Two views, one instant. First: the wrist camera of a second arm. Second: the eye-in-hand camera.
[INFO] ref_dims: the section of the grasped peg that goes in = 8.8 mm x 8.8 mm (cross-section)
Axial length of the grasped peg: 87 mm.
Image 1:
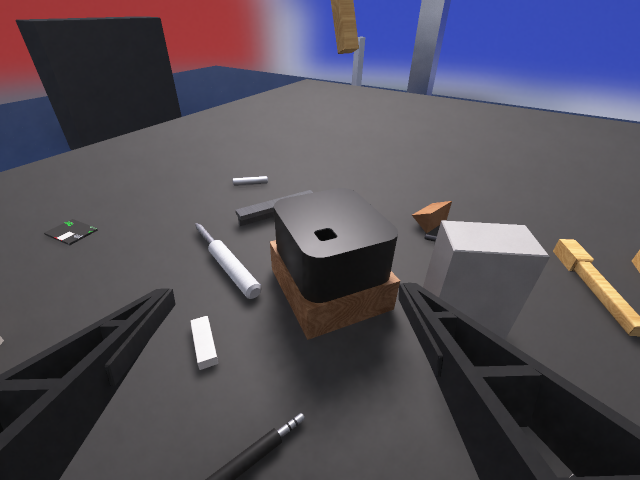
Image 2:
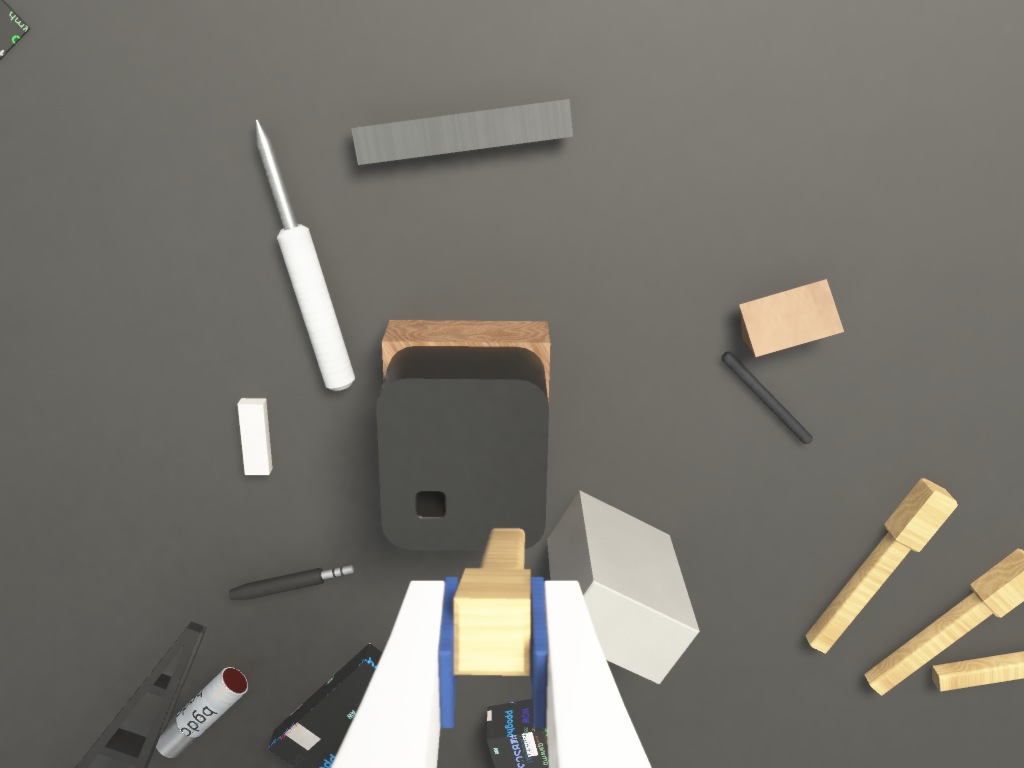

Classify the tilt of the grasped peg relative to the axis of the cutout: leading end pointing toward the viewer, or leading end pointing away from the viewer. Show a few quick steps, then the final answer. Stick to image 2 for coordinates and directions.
If it were straight, the grasped peg would be seen about 31° from end-on
It's seen about 10° from end-on
Its rear end leans 31 - 10 = 21° toward the viewer, so its leading end points away from the viewer
=> away
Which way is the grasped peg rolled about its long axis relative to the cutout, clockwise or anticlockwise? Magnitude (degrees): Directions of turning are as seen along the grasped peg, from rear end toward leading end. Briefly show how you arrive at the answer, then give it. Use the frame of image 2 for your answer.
Across its leading end, its midline runs from (489, 545) to (524, 545)
Matched to the cutout, that would run from (489, 545) to (524, 546)
So it's rolled about 1° anticlockwise
=> 1° anticlockwise
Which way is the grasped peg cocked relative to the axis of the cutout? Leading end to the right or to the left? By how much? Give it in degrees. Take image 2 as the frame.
4° right
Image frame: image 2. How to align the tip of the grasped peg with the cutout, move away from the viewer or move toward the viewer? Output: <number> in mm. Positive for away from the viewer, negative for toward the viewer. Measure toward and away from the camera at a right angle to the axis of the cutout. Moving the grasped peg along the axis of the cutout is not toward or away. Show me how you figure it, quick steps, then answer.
Image 2: leading end at (507, 545), cutout at (430, 504)
Image 1: leading end at (348, 51), cutout at (325, 234)
Let g be the gap along the axis, d the offset away from image 2's camera, and s the offset to the right in image 2
s ≈ 23.2 mm
In image 2 it looks 7.4 mm out along the axis: 0.49 g + 0.87 d - 0.06 s = 7.4
In image 1 it looks 92.8 mm out along the axis: 0.82 g - 0.53 d + 0.21 s = 92.8
Solving: g = 83.4 mm, d = -36.9 mm
=> +36.9
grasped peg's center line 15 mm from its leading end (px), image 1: (344, 17)
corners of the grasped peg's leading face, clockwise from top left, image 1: (336, 54), (344, 49), (360, 47), (351, 53)
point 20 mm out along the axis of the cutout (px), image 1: (326, 202)
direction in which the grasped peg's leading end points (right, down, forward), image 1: [0.16, 0.95, 0.28]
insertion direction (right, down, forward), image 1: [-0.02, 0.81, 0.58]
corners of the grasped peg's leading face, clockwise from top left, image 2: (490, 528), (524, 528), (524, 563), (489, 562)
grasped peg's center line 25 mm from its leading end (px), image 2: (504, 564)
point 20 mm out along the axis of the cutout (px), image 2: (426, 534)
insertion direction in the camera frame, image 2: [0.00, -0.37, 0.93]
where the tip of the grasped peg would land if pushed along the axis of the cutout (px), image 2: (506, 413)
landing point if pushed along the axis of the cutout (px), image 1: (339, 197)
